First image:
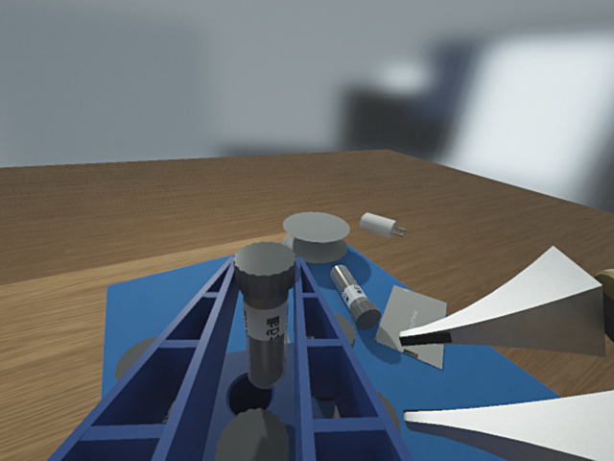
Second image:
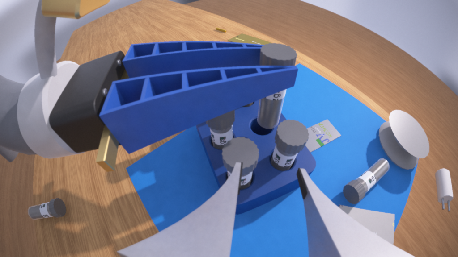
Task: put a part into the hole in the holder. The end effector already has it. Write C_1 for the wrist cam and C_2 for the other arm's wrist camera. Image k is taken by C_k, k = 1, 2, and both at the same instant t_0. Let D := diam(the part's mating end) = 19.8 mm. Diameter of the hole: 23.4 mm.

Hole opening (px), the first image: (250,393)
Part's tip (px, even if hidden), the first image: (267,371)
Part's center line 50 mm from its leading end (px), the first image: (266,298)
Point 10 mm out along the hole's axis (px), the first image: (249,382)
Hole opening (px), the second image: (261,125)
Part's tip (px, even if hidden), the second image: (267,121)
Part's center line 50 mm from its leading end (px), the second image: (275,76)
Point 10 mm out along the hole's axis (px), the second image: (262,118)
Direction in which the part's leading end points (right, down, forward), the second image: [0.04, 0.62, 0.78]
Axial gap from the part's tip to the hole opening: 16.6 mm
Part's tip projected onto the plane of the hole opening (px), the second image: (265,131)
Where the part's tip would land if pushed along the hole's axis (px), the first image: (267,390)
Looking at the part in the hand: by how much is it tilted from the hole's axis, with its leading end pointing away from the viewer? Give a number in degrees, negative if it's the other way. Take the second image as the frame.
0
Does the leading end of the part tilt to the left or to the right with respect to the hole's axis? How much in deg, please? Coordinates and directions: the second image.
0°
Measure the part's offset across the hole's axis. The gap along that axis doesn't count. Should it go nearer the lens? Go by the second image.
No
